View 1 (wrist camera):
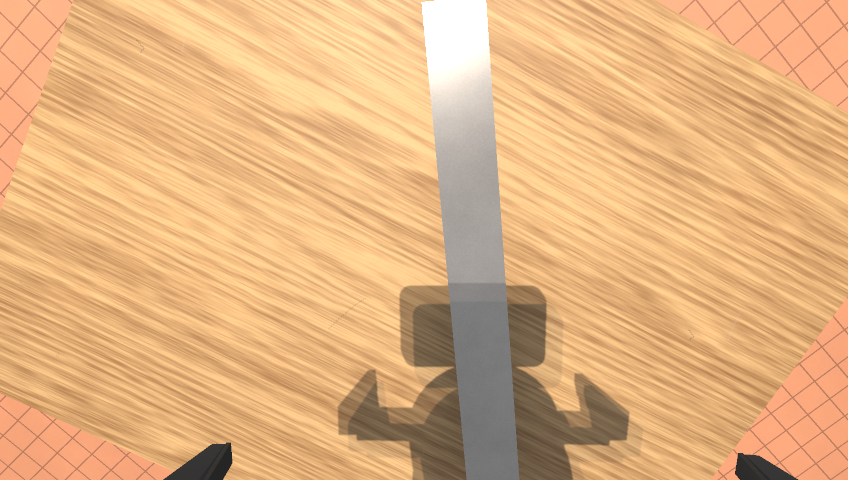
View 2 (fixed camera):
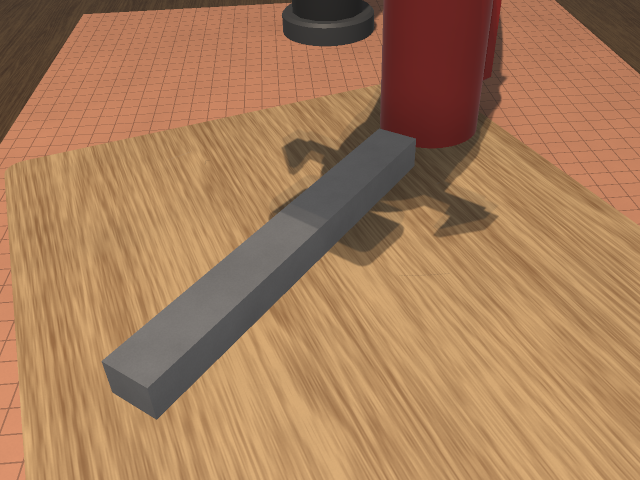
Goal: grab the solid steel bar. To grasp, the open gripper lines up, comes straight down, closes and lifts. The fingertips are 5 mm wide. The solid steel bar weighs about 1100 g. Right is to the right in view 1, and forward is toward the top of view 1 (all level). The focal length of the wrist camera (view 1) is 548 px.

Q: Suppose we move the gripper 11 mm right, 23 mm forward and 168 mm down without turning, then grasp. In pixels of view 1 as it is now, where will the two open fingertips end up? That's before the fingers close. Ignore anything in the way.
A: (376, 199) and (578, 202)

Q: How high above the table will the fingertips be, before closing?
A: 12 mm

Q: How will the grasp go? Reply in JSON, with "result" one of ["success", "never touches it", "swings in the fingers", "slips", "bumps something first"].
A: {"result": "swings in the fingers"}
